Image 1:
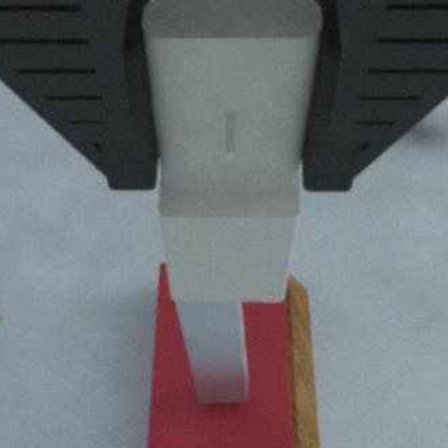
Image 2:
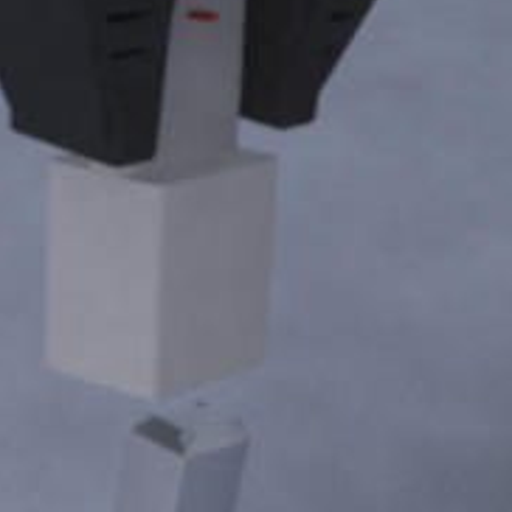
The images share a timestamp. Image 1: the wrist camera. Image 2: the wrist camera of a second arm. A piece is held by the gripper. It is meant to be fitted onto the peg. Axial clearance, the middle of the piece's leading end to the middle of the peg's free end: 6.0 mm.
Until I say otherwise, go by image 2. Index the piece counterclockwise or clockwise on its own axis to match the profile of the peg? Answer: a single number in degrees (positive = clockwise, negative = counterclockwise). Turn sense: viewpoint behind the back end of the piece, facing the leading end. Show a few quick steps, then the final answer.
Across its leading end, its midline runs from x=101, y=347 to x=212, y=382
Matched to the peg, that would run from x=100, y=348 to x=212, y=381
So it's rolled about 1° clockwise
So: -1

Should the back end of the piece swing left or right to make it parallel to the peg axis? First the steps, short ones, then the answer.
Leading end at x=155, y=364
30 mm back along its center line: x=166, y=91
If it were straight, that would be at x=210, y=97
The difference has a component of 44.5 px left
At about 9.63 px/mm, that's 44.5 / 9.63 = 4.6 mm
Its back end leans asin(4.6 / 30) = 9° that way, so its leading end points right
So: right

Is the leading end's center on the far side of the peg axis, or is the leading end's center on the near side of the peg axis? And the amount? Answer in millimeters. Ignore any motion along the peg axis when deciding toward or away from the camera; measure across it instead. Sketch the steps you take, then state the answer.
Image 2: leading end at x=155, y=364, peg at x=194, y=417
Image 1: leading end at x=227, y=263, peg at x=205, y=272
Let g be the gap along the axis, d the offset away from image 2's camera, and s the offset to the right in image 2
s ≈ -5.5 mm
In image 2 it looks 4.8 mm out along the axis: 0.93 g + 0.36 d = 4.8
In image 1 it looks 4.3 mm across the axis (right is positive): -0.89 d - 0.46 s = 4.3
Solving: g = 5.9 mm, d = -2.0 mm
So: 2.0 mm to the near side

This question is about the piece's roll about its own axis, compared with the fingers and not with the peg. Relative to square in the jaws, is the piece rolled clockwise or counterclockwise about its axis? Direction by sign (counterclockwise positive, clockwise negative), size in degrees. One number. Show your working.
Across its leading end, its midline runs from x=101, y=347 to x=212, y=382
Square in the fingers, that would run from x=101, y=347 to x=212, y=382
So it's rolled about 0°
So: 0

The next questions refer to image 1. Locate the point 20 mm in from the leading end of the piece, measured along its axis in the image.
x=229, y=185

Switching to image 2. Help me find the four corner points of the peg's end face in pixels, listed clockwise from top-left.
x=141, y=414, x=200, y=398, x=247, y=421, x=188, y=437

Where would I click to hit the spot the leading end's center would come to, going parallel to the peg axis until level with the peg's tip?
x=145, y=413

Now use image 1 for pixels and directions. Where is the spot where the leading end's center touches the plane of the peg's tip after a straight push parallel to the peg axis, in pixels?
x=230, y=284

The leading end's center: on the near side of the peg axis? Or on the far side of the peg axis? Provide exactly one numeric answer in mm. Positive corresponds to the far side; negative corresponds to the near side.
-3.8

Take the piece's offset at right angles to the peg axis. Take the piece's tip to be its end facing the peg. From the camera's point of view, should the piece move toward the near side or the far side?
Toward the far side.
